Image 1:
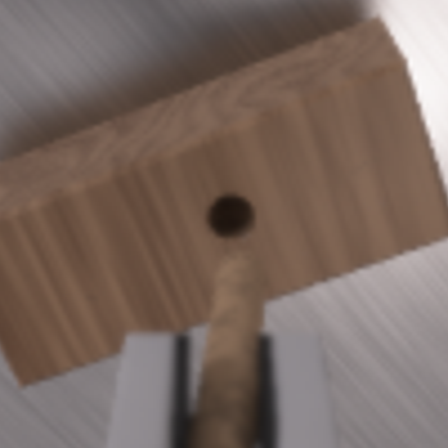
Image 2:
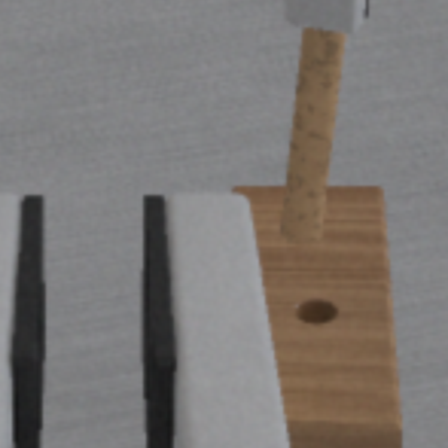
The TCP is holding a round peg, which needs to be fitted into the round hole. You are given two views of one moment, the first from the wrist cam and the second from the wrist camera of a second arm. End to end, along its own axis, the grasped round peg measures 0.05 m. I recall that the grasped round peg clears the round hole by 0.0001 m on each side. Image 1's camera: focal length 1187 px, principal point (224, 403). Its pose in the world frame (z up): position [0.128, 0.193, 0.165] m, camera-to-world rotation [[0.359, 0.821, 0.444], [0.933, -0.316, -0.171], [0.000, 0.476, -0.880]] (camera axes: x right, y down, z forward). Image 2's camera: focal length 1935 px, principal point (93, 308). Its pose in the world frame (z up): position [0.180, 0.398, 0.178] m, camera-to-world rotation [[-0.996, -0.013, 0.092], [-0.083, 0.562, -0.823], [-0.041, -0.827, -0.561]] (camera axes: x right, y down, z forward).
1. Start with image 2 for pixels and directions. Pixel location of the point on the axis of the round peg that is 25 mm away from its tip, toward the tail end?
(320, 68)

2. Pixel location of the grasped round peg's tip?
(300, 236)

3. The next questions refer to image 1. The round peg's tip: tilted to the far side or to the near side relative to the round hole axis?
far side

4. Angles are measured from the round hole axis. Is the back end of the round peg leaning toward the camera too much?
Yes

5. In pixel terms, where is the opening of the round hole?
(231, 218)

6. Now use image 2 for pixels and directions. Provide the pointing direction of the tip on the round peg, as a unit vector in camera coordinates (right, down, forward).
[-0.04, 0.84, 0.55]

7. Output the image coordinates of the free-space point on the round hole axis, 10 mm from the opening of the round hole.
(317, 249)

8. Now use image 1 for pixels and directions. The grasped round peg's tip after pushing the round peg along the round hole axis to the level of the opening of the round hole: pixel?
(241, 235)

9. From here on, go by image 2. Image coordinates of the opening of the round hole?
(316, 311)

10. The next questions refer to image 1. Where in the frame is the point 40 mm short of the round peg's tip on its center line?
(224, 423)

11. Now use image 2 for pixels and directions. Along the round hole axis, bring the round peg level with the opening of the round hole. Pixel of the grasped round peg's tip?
(298, 312)

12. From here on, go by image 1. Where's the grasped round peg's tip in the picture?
(242, 272)

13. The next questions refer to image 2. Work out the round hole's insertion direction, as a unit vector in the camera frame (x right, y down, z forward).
[0.04, 0.83, 0.56]

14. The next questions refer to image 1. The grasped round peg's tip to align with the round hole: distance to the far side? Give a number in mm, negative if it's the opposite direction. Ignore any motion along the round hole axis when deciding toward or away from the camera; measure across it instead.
-2.2

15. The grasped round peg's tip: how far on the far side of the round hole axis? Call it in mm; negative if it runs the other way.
+2.2

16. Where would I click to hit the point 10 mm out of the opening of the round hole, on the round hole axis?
(232, 248)

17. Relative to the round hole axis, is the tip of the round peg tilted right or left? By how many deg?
right, 3 degrees

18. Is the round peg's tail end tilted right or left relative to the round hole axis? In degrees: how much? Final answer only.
left, 3 degrees

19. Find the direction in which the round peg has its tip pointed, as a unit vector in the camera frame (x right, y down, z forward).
[0.05, -0.41, 0.91]

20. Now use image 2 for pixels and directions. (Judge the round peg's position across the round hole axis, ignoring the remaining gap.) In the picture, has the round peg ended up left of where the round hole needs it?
Yes

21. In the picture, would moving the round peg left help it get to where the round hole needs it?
No
